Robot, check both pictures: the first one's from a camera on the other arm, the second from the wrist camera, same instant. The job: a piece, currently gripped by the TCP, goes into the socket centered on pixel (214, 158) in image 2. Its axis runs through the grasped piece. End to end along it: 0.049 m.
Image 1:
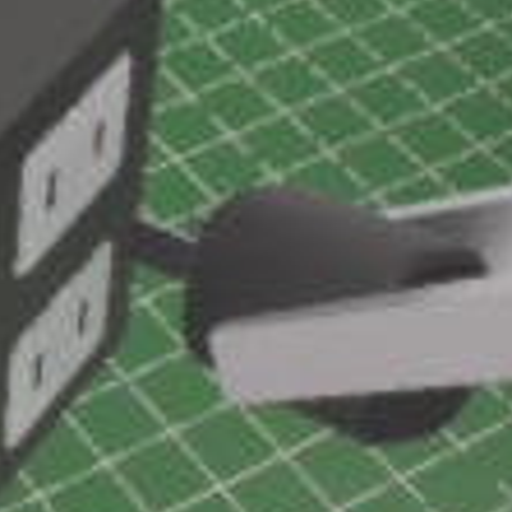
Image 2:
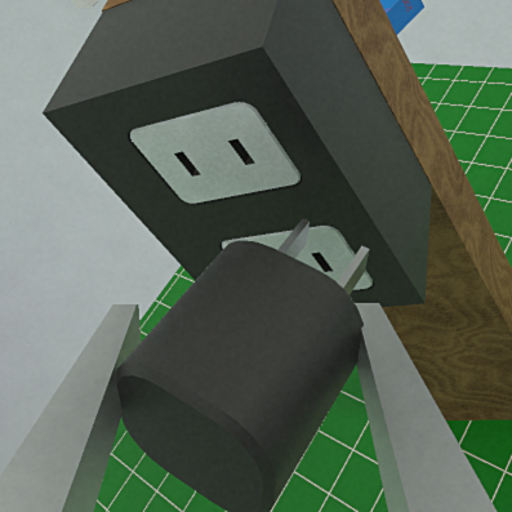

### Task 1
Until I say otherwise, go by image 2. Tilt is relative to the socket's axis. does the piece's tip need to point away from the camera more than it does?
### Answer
no
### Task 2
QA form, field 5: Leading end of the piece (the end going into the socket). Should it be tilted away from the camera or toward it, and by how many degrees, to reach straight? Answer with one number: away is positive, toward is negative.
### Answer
-5°
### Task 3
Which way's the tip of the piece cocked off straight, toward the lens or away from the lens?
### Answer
Away
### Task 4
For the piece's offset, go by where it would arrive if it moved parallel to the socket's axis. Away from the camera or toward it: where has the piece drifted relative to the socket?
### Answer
Away from it
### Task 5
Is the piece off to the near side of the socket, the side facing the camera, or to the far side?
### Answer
far
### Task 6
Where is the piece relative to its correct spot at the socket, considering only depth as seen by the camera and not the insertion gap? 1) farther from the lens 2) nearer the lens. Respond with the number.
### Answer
1
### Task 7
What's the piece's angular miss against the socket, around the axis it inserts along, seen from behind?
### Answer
28 degrees clockwise
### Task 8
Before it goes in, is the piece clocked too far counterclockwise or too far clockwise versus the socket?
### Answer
clockwise
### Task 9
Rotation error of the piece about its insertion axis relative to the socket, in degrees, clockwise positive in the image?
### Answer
+28
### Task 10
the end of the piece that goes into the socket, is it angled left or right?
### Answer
right
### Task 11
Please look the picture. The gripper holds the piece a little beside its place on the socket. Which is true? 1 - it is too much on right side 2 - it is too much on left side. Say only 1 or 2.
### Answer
1
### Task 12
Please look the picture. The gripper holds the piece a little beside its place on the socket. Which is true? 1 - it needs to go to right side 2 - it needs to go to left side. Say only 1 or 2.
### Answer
2
